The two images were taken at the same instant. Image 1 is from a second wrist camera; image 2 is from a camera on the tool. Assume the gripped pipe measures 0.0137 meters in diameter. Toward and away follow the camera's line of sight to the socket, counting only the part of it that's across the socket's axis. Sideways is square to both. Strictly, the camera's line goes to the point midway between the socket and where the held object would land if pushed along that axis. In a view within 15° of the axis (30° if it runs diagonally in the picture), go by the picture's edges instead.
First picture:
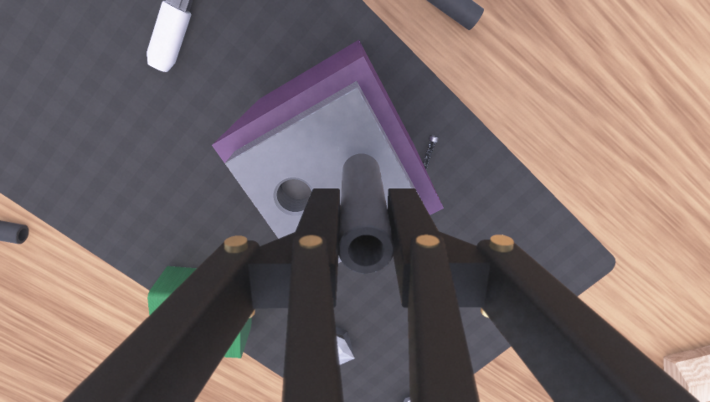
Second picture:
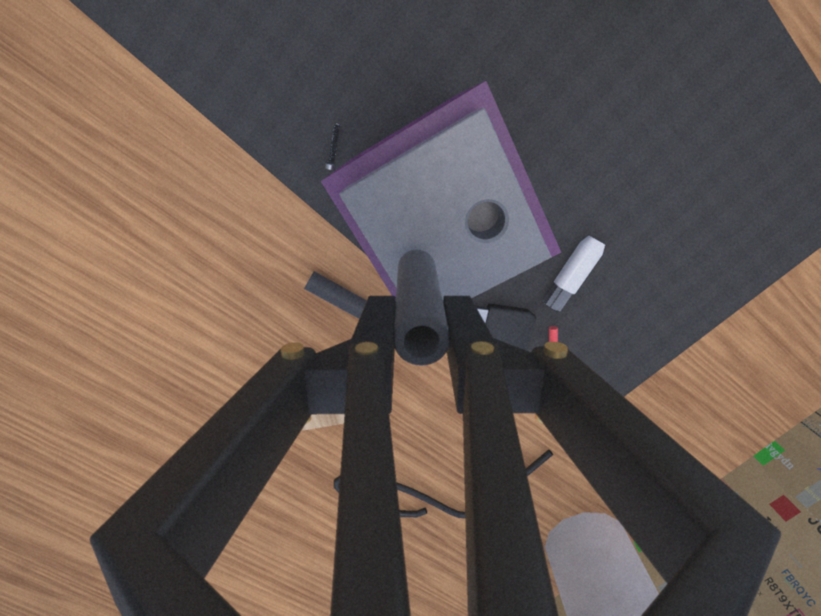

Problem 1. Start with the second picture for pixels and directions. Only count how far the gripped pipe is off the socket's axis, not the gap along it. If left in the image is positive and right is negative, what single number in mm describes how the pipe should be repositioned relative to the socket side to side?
-29.6 mm

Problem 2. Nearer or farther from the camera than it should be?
farther
